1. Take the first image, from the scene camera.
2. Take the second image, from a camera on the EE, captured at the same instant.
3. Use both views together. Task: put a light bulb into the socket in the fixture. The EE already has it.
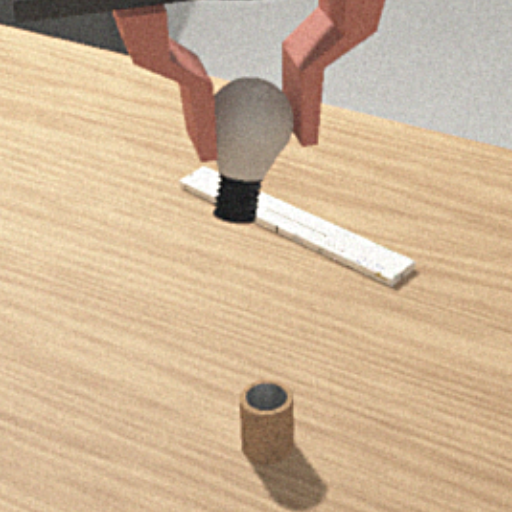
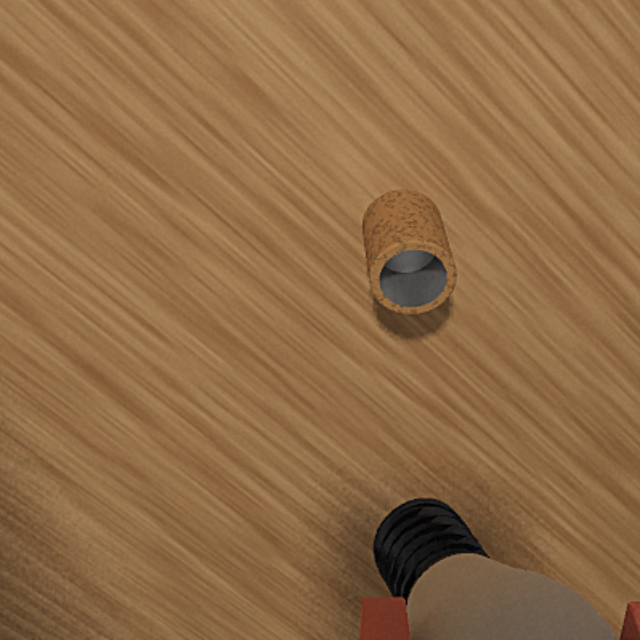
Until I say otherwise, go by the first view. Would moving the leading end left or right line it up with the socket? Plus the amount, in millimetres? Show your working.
Leading end at [234, 217], socket at [266, 396]
Gap along the axis ≈ 73.2 mm
Pushed straight in, it lands at [241, 395]
Its miss has a component of 24.6 px left
Scale that way ≈ 2.92 px/mm
Offset = 24.6 / 2.92 = 8.4 mm
Answer: Right, 8.4 mm
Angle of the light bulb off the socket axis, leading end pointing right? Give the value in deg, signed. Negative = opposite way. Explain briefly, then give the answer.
Leading end at [234, 217]
30 mm back along its center line: [249, 121]
If it were straight, that would be at [230, 131]
The difference has a component of 19.2 px right
At about 3.42 px/mm, that's 19.2 / 3.42 = 5.6 mm
Its back end leans asin(5.6 / 30) = 11° that way, so its leading end points left
Answer: -11
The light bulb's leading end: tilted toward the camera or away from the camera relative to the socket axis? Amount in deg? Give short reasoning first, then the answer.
If it were straight, the light bulb would be seen about 57° from end-on
It's seen about 73° from end-on
Its back end leans 73 - 57 = 16° away from the camera, so its leading end points toward the camera
Answer: Toward, 16°
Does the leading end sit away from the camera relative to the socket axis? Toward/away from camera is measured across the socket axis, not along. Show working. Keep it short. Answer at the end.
The first view: leading end at [234, 217], socket at [266, 396]
The second view: leading end at [416, 539], socket at [413, 278]
Let g be the gap along the axis, d the offset away from the first view's camera, and s the offset to the right in the first view
s ≈ -8.4 mm
In the first view it looks 54.7 mm out along the axis: 0.74 g + 0.67 d + 0.01 s = 54.7
In the second view it looks 36.2 mm out along the axis: 0.55 g - 0.74 d + 0.39 s = 36.2
Solving: g = 73.1 mm, d = 1.0 mm
Answer: Yes
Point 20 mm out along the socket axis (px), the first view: [265, 352]
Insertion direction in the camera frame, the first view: [0.03, 0.80, 0.60]
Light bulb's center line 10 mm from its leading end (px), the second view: [444, 582]
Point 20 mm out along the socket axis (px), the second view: [424, 334]
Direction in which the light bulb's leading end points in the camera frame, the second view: [-0.24, -0.21, 0.95]
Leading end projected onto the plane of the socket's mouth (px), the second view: [376, 267]
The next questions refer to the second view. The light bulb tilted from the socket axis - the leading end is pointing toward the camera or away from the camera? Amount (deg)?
Away, 10°
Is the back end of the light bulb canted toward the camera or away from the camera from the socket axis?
Toward
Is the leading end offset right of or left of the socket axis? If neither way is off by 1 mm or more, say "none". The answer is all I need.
Left
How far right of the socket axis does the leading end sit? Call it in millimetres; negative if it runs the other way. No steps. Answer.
-7.2
